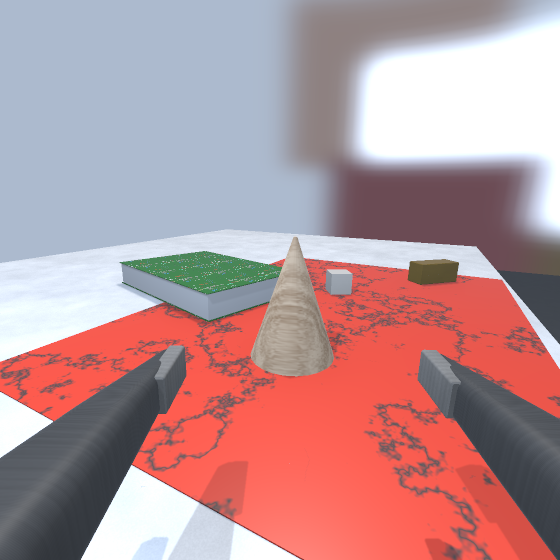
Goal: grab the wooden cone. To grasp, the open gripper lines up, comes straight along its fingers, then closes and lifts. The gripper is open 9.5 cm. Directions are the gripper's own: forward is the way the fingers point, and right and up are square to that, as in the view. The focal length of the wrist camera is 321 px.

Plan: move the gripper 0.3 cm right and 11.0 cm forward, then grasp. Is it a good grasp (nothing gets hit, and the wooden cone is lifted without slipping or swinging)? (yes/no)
no

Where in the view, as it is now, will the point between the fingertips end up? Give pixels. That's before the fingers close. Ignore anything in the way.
(296, 288)
